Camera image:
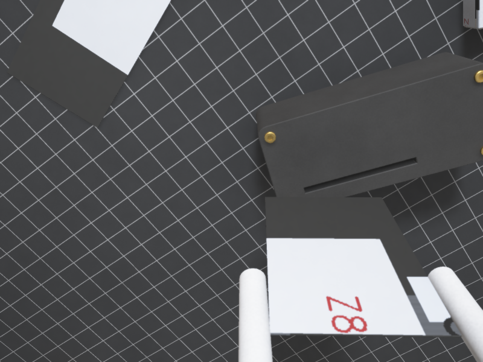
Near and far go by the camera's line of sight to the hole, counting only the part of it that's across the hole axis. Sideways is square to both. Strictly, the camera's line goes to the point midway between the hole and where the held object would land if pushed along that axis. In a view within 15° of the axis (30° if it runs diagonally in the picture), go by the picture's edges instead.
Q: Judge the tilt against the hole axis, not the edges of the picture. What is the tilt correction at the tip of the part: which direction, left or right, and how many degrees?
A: Left, 2.1°
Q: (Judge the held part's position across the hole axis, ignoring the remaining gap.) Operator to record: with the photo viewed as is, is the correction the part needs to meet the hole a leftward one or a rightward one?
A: Rightward
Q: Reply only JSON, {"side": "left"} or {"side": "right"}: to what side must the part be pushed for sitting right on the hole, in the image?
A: {"side": "right"}
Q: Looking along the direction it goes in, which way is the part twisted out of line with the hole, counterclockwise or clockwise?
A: It's twisted 16.3° clockwise out of line.
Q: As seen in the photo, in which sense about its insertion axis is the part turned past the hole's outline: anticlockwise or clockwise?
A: clockwise
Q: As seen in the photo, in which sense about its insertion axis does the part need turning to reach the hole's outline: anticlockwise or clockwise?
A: anticlockwise
